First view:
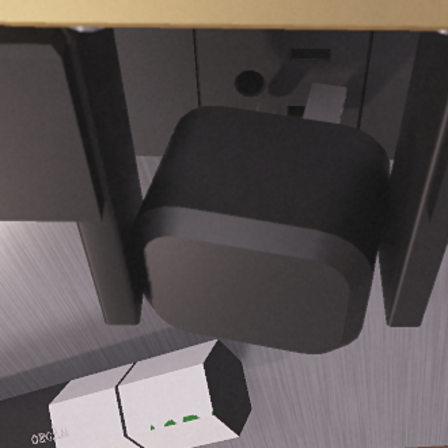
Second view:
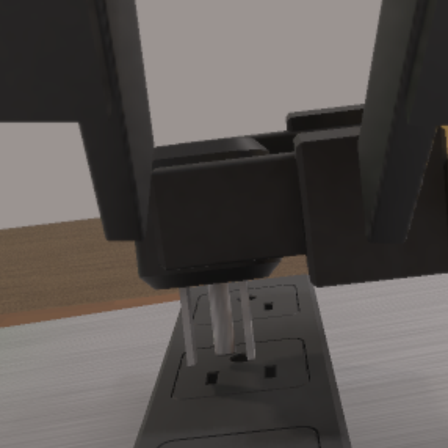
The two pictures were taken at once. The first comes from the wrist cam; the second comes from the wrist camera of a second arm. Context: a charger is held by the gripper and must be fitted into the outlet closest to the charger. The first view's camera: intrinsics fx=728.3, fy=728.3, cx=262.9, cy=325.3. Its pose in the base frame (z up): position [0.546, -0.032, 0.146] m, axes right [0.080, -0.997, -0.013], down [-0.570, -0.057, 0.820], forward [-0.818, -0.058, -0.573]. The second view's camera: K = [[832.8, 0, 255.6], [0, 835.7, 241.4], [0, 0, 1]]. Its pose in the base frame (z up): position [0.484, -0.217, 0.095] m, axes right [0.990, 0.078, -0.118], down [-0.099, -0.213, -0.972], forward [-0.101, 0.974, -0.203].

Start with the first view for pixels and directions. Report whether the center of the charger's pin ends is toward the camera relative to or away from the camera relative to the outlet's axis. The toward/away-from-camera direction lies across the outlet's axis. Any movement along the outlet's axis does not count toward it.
Away
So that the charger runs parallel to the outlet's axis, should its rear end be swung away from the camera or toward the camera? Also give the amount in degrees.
Away, 1°
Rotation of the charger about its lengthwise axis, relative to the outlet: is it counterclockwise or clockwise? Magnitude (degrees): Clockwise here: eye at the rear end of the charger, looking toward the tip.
0°
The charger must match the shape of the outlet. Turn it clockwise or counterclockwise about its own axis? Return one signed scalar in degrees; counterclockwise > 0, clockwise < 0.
0
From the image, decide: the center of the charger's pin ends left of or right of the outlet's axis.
Right
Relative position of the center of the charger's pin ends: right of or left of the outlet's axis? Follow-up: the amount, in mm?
Right, 4 mm
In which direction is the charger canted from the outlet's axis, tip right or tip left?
Right
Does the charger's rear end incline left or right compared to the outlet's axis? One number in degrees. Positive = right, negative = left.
-12
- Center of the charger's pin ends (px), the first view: x=300, y=111
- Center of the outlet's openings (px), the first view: x=281, y=84
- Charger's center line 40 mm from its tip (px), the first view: x=254, y=270
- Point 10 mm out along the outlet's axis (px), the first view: x=281, y=118
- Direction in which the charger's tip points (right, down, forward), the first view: [0.21, -0.80, 0.56]
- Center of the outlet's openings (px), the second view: x=241, y=366
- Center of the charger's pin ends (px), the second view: x=224, y=358
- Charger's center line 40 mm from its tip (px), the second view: x=203, y=177
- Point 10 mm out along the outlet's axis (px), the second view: x=236, y=324
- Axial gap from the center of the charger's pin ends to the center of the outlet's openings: 4 mm
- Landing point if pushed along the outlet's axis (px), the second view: x=226, y=374
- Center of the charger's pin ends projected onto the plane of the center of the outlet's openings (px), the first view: x=300, y=99
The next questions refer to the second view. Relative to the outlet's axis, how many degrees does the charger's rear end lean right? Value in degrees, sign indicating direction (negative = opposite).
+1
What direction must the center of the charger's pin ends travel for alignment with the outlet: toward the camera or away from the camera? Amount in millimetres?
Away, 3 mm
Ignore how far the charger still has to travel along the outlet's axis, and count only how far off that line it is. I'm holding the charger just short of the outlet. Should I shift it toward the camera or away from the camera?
I should shift it away from the camera.
